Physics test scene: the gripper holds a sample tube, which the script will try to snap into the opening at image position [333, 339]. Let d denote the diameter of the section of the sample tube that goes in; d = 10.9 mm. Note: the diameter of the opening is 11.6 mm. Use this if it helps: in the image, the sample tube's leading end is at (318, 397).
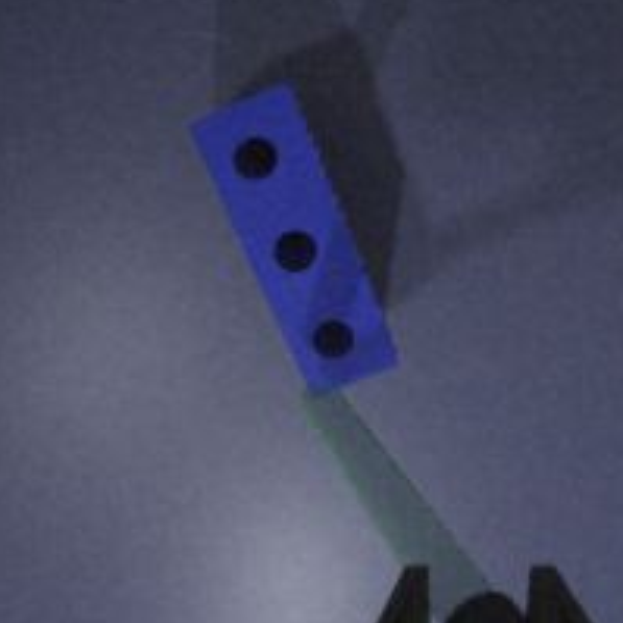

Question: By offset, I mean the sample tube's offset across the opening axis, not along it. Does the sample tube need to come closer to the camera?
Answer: Yes.

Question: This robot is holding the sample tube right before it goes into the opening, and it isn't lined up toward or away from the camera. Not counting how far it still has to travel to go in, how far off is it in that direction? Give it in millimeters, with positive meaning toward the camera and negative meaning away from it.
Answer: -12 mm

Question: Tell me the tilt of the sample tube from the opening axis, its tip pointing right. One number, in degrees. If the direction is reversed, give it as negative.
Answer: -14.2

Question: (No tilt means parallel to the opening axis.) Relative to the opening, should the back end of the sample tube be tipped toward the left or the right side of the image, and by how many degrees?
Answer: Toward the left side, 14.2 degrees
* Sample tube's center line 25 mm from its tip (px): (345, 436)
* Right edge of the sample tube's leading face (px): (335, 394)
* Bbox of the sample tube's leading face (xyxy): [301, 380, 335, 413]
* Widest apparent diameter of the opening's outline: 41 px
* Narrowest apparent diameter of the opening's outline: 39 px

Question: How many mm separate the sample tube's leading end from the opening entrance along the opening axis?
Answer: Can't tell exactly from this far: probably 1 to 22 mm. A closer look would help.
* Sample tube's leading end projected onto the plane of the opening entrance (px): (318, 380)
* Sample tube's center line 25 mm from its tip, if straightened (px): (320, 438)
